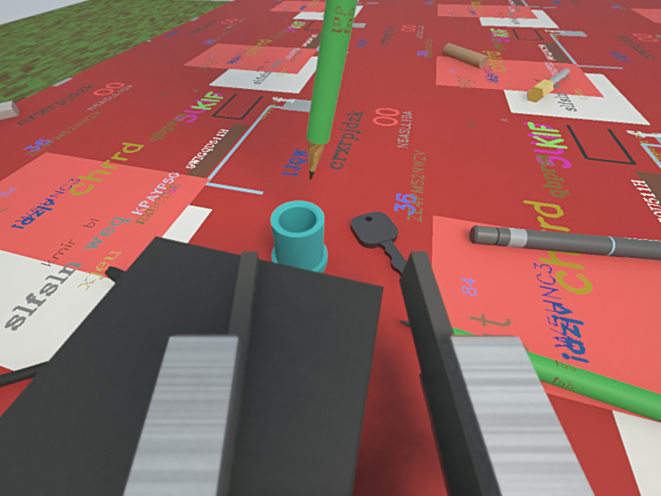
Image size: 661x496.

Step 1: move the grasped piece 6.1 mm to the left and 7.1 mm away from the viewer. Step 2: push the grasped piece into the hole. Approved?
No. That move goes the wrong way. Tilt the grasped piece's back end 9 deg to the left, pivoting on its lower end. Move the grasped piece 6.1 mm to the left and 7.1 mm toward the viewer. Then slide it straight in.
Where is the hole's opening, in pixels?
[297, 217]
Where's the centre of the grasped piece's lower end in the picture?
[310, 179]
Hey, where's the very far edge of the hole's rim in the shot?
[297, 205]
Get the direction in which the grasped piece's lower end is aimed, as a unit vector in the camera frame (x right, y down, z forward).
[-0.13, 0.69, 0.71]
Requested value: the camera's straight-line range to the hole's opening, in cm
13.5 cm
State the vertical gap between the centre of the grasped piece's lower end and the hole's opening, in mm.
14.8 mm
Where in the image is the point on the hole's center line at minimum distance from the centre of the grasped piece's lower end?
[295, 190]
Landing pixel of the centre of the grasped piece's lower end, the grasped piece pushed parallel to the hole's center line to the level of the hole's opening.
[310, 206]
